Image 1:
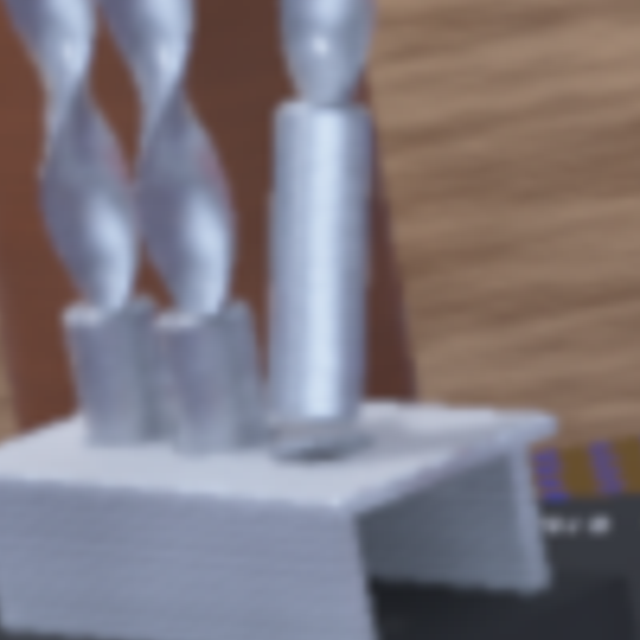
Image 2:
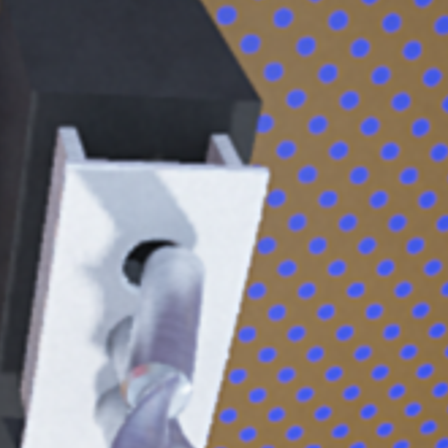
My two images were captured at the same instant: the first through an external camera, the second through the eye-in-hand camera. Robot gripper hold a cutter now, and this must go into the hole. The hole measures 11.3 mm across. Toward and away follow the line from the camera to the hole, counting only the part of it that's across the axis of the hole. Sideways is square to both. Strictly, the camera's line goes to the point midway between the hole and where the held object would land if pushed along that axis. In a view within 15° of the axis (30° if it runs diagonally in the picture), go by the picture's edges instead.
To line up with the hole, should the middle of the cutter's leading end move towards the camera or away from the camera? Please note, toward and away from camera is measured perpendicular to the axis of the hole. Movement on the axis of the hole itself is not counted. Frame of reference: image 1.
Away
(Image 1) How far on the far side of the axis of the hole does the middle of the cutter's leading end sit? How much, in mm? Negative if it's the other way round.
-3
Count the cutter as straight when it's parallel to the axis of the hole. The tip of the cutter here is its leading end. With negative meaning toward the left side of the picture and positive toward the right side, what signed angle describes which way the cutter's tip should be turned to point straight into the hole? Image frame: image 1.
+12°
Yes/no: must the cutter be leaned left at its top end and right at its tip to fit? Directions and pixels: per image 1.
yes
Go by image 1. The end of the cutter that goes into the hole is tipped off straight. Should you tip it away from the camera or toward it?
away
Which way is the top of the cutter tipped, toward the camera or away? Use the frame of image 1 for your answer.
away
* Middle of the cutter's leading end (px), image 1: (313, 423)
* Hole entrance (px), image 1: (322, 448)
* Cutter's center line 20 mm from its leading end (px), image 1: (319, 252)
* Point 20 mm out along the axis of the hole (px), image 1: (293, 284)
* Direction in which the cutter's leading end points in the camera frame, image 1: [-0.04, 1.00, 0.05]
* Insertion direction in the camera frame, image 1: [0.12, 0.95, 0.29]
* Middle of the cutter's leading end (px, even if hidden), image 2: (175, 269)
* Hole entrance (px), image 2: (154, 267)
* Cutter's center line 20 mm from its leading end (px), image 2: (165, 333)
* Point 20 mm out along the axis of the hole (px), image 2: (177, 332)
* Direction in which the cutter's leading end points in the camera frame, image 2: [0.24, -0.43, 0.87]
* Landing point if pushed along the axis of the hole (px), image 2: (171, 257)
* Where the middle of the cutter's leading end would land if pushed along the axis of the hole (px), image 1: (319, 455)
